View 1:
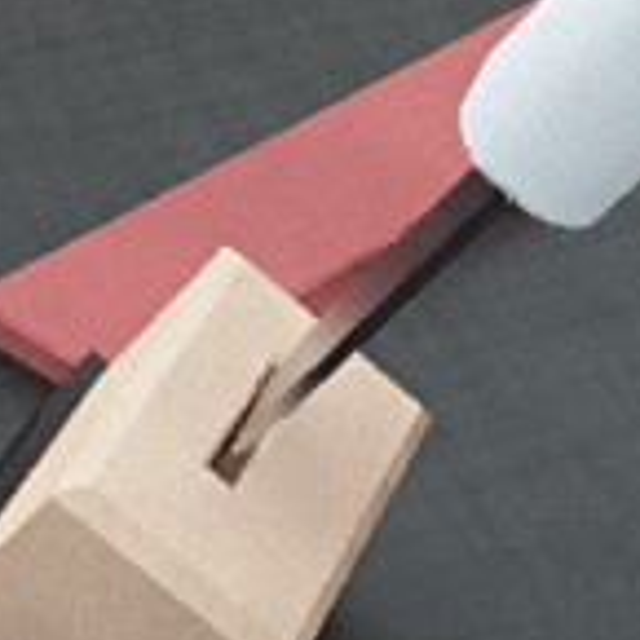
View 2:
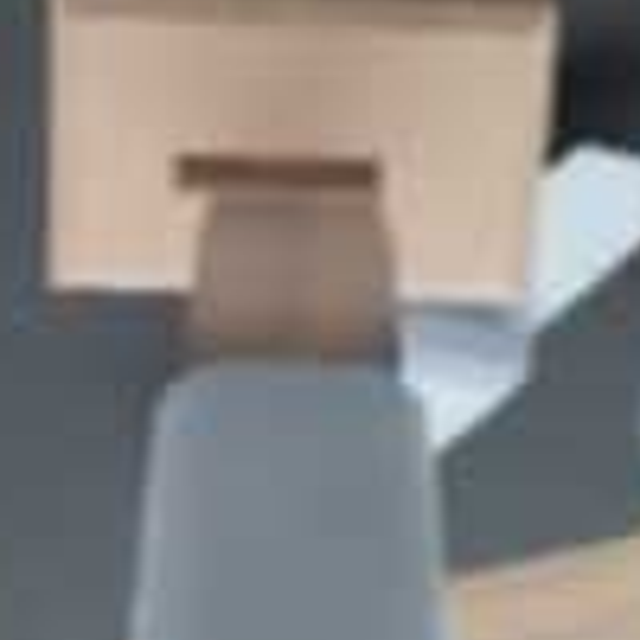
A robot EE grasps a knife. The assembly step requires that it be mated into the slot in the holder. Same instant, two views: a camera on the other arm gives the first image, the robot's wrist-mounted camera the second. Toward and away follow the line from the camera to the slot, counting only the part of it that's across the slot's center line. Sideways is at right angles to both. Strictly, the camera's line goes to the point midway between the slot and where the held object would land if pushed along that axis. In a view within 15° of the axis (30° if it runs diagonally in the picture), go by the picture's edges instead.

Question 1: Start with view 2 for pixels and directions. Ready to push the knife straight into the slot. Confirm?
No. Move the knife 1.4 mm to the left and 1.0 mm toward the viewer. Then push it straight in.
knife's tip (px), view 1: (259, 407)
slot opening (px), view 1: (257, 420)
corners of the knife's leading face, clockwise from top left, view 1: (279, 363), (286, 368), (237, 454), (230, 448)
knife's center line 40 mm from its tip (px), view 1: (530, 147)
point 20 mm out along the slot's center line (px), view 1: (384, 298)
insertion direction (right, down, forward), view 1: [-0.59, 0.56, 0.58]
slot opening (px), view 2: (278, 176)
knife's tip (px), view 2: (295, 201)
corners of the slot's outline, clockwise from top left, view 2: (175, 155), (382, 163), (380, 196), (174, 189)
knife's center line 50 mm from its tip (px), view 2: (292, 522)
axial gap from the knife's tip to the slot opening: 2.6 mm
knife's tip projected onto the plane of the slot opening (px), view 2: (295, 188)
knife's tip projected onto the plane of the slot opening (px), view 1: (243, 423)

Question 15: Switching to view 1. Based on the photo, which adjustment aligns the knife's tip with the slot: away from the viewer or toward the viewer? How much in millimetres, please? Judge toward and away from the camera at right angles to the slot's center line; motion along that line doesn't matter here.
away, 1.6 mm
